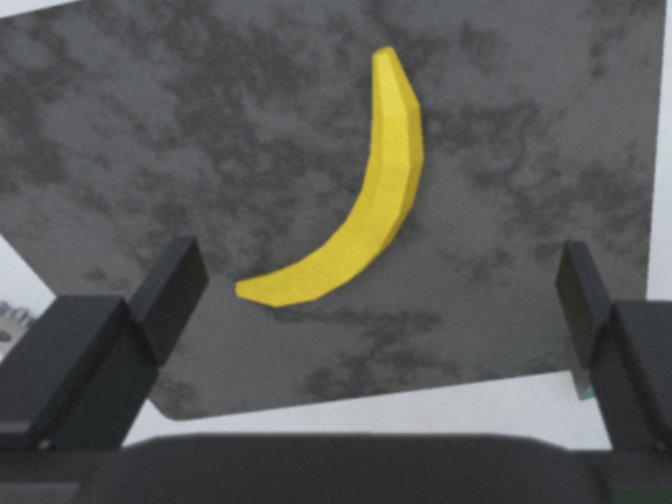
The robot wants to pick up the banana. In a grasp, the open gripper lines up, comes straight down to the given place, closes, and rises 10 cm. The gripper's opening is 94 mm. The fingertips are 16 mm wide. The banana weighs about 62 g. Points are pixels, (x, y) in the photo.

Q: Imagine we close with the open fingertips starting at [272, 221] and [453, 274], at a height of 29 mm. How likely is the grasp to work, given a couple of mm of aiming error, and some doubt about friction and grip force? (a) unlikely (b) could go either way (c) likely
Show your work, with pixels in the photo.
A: Way in: clear.
Between the pads: nothing. They close 5 mm short of it.
Answer: a
